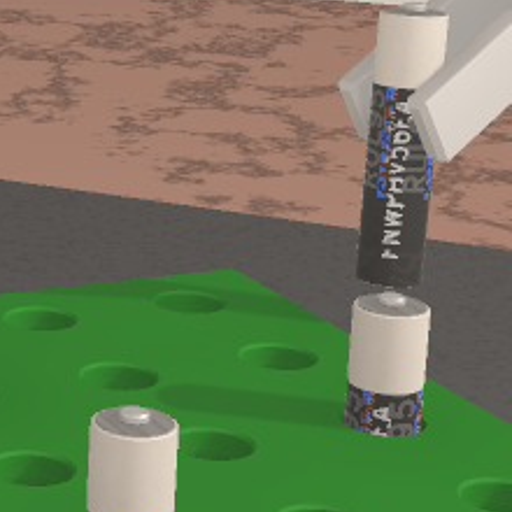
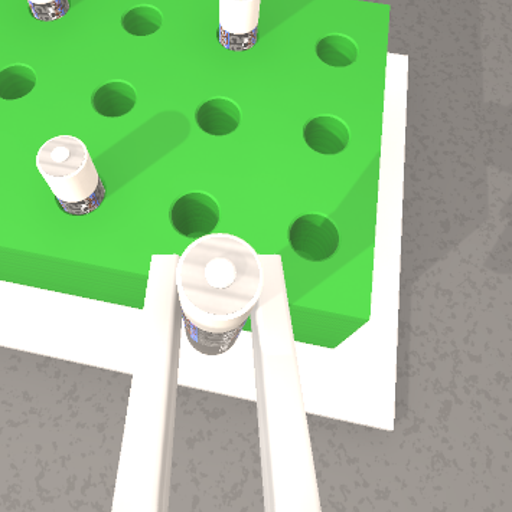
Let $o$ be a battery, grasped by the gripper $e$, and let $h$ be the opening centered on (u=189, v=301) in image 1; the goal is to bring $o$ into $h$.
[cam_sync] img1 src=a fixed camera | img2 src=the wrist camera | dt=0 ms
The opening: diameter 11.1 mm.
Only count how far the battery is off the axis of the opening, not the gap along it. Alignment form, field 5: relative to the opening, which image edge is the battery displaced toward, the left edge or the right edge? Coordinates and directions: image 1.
Right edge

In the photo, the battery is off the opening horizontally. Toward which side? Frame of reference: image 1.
The right side

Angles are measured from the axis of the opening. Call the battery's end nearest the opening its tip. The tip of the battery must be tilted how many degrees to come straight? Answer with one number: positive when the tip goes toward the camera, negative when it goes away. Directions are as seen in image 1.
-3.3°

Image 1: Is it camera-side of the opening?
Yes.

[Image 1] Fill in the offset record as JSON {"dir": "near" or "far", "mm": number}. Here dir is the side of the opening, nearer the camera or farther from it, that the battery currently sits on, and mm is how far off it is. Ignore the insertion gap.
{"dir": "near", "mm": 1.3}

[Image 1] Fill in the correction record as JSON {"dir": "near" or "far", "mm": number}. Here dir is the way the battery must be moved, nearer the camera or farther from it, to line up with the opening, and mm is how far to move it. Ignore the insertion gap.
{"dir": "far", "mm": 1.3}
